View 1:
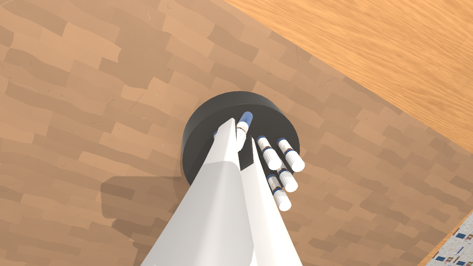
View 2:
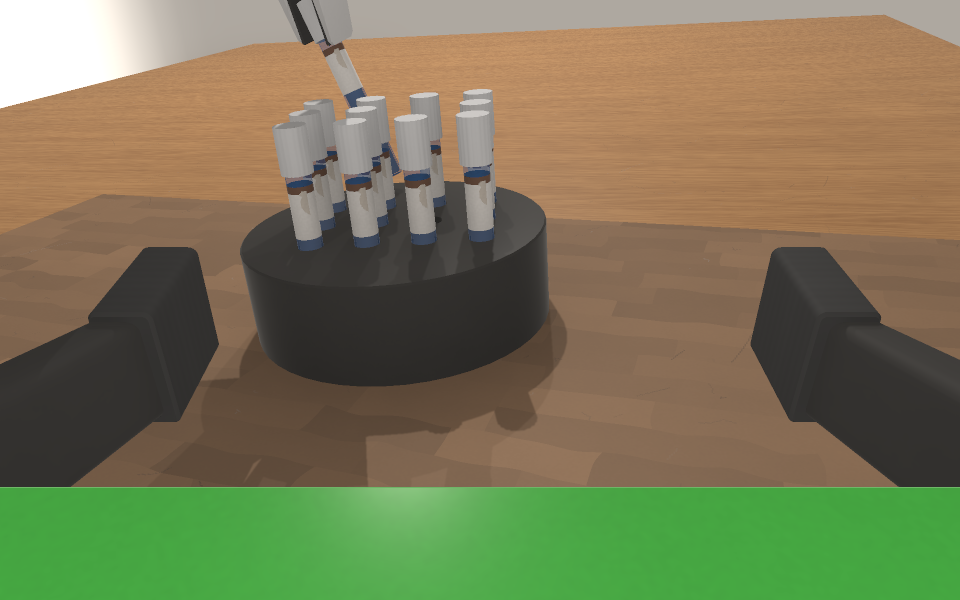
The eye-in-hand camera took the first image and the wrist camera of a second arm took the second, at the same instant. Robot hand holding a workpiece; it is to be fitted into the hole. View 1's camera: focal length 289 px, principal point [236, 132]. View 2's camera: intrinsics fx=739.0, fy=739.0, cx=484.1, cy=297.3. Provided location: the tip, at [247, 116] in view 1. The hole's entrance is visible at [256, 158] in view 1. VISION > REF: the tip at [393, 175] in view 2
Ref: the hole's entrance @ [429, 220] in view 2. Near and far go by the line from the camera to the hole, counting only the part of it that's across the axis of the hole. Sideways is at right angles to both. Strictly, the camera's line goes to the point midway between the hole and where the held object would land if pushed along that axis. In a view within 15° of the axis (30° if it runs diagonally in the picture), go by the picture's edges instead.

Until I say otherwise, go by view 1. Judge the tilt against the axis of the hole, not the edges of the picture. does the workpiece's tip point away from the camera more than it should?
yes
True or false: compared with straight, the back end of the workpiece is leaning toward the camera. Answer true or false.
true
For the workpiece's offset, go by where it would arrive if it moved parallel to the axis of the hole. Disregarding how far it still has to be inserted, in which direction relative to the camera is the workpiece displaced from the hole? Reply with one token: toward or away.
toward
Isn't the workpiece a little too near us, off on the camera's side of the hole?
Yes
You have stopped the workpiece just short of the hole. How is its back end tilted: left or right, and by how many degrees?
Left, 12°
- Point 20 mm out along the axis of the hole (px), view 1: [262, 171]
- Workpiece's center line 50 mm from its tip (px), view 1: [239, 133]
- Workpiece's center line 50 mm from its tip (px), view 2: [335, 53]
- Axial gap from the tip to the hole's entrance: 5.5 mm
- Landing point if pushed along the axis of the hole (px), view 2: [394, 188]
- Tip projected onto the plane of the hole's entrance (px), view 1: [246, 113]
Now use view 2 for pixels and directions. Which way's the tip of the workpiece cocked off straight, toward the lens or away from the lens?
Toward
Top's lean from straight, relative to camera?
10° away from the camera.
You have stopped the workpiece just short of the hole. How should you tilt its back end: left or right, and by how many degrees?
Right, 19°
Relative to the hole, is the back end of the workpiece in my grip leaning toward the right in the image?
No
